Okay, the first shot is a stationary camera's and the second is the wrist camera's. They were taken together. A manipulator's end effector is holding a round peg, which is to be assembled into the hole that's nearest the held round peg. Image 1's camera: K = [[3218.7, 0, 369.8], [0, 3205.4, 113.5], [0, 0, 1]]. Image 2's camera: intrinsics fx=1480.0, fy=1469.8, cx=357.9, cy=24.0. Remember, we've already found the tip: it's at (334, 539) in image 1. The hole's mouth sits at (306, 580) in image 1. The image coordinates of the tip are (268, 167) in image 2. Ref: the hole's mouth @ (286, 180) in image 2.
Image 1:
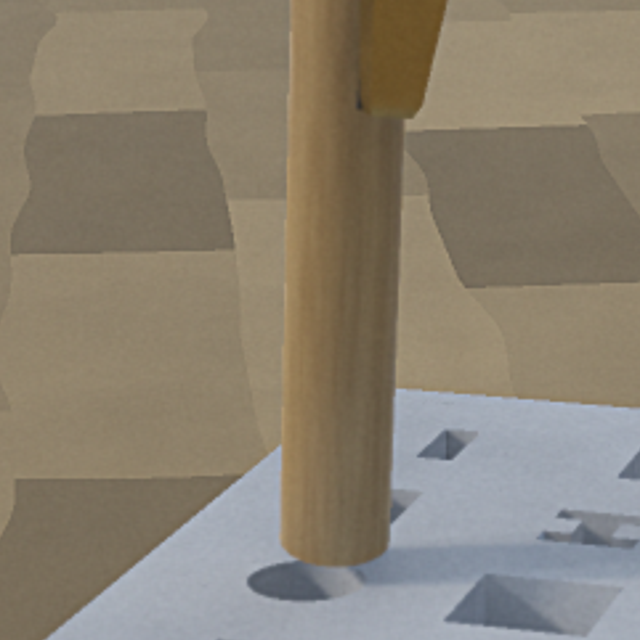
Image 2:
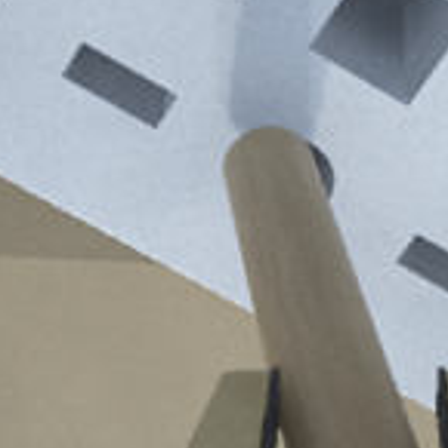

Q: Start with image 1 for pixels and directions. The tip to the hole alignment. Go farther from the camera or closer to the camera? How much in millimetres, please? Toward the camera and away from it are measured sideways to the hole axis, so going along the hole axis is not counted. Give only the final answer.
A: 2.6 mm closer
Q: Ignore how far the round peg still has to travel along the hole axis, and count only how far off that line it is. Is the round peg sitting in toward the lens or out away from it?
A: out
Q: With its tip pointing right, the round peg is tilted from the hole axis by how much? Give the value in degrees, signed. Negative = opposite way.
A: -2
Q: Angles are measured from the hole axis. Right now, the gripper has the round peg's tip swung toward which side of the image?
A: Left
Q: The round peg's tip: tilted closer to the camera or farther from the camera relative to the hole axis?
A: Farther
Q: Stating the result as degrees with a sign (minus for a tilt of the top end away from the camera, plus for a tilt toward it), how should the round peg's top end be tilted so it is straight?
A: -10°
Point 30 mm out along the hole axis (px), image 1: (301, 284)
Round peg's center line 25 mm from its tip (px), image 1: (341, 310)
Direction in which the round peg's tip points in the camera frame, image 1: [-0.03, 0.93, 0.37]
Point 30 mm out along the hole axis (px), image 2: (273, 312)
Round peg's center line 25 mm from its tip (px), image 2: (299, 273)
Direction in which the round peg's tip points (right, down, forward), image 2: [-0.18, -0.35, 0.92]
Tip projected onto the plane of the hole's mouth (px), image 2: (269, 155)
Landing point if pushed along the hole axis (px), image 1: (335, 571)
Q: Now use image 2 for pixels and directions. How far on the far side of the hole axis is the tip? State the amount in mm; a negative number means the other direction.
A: -3.1
